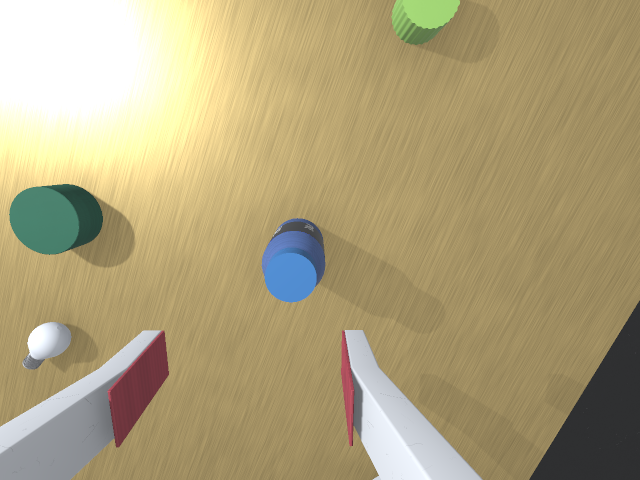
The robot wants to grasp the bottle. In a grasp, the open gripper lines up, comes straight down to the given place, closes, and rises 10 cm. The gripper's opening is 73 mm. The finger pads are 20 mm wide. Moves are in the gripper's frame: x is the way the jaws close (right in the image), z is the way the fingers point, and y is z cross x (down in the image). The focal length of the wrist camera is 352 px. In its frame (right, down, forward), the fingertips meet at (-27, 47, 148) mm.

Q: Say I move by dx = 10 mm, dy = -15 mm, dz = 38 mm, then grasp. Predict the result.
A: The fingers miss it, and close on air.

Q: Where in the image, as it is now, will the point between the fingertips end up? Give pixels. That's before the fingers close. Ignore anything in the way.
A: (285, 286)

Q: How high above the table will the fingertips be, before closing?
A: 90 mm

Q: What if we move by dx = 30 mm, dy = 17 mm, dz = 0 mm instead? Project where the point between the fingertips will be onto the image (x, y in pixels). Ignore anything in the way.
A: (326, 387)

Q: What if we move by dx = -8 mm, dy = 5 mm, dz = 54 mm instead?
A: (256, 310)

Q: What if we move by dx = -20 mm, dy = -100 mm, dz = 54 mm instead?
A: (225, 116)

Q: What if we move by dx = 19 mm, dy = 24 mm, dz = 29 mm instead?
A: (303, 363)

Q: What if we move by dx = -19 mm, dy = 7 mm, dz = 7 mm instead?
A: (215, 358)

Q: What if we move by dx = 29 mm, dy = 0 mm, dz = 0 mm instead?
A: (324, 352)

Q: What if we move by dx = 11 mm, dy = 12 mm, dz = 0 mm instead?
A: (280, 377)
